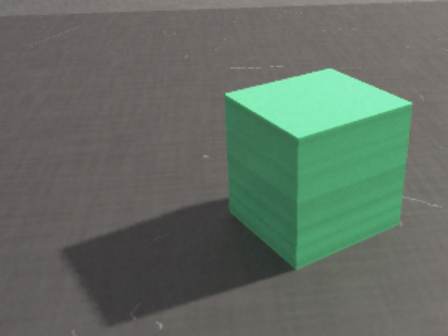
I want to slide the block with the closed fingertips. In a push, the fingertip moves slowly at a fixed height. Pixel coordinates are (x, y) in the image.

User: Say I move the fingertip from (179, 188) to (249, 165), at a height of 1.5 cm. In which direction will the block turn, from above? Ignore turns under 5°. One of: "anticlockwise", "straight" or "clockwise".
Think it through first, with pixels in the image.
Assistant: In the image, it goes mostly right.
The center of mass is at (314, 161). Projected to the push's height, it's at (314, 176).
The push's line passes above the center of mass.
Pushing right, above the center of mass, turns it clockwise.
Answer: clockwise
